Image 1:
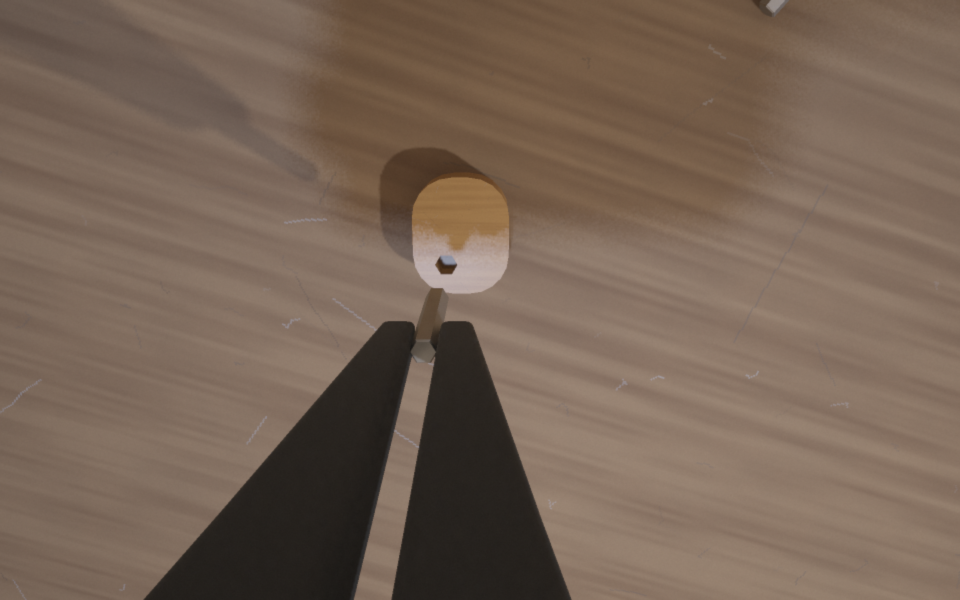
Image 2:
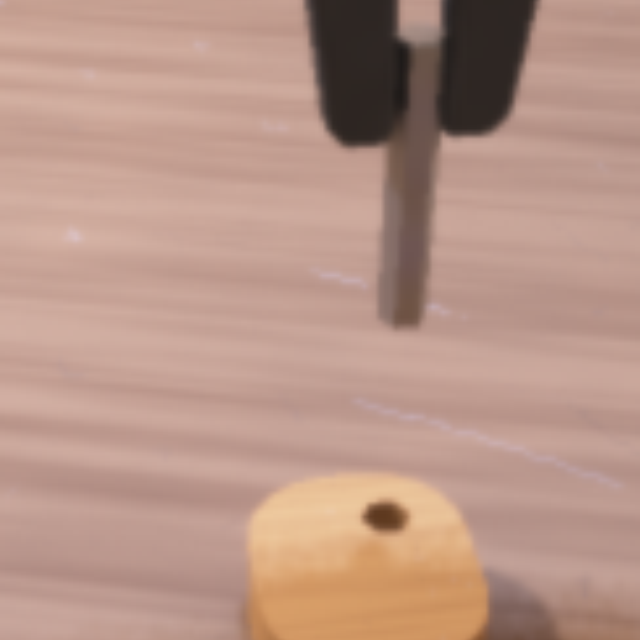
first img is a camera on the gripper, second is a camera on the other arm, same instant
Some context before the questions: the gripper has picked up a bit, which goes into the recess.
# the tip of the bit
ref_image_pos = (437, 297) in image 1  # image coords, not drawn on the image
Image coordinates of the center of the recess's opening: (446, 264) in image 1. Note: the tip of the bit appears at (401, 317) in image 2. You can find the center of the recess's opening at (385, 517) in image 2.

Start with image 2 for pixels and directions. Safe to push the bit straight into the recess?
Yes. It's lined up and straight, so guide it straight in.
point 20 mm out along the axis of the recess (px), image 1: (440, 285)
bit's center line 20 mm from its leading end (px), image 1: (429, 328)
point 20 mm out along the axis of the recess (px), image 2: (395, 384)
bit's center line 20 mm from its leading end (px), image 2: (412, 149)
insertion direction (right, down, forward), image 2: [0.01, 0.72, 0.70]
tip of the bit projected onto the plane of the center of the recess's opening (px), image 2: (385, 517)
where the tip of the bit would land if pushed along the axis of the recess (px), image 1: (446, 264)
